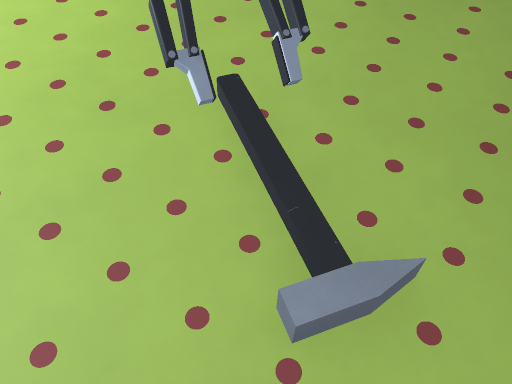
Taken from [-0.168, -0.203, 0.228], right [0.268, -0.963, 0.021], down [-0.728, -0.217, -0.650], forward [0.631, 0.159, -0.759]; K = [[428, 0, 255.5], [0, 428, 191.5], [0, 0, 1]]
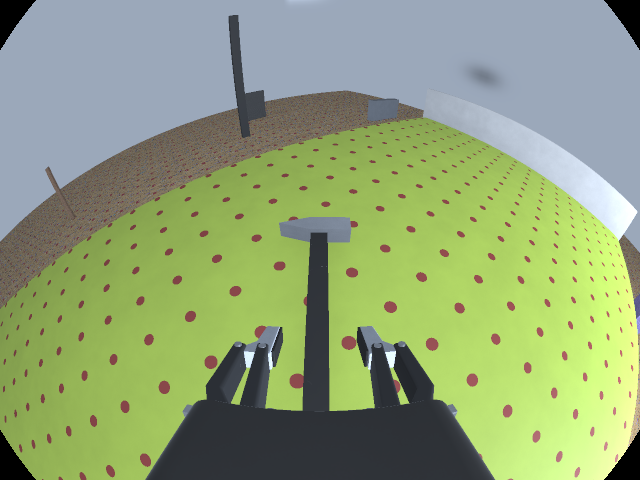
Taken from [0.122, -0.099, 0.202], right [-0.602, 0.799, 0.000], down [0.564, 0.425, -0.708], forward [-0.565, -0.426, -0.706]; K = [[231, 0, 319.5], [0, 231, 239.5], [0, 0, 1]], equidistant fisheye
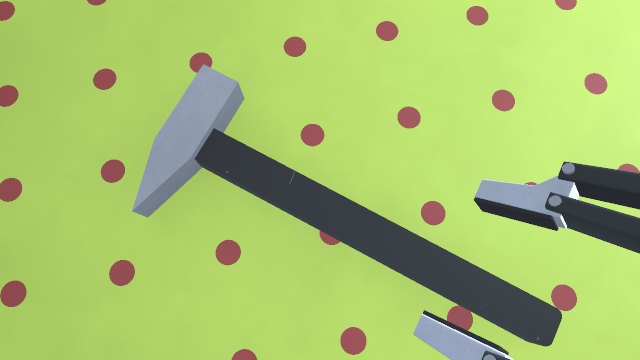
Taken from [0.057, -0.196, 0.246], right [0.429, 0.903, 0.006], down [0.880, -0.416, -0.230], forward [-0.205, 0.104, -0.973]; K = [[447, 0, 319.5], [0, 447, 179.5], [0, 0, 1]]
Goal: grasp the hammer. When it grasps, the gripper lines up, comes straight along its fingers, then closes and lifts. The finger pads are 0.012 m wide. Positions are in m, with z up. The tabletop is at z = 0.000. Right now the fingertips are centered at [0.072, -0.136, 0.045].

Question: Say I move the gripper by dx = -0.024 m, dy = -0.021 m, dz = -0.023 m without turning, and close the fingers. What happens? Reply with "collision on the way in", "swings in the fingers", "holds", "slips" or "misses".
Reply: misses
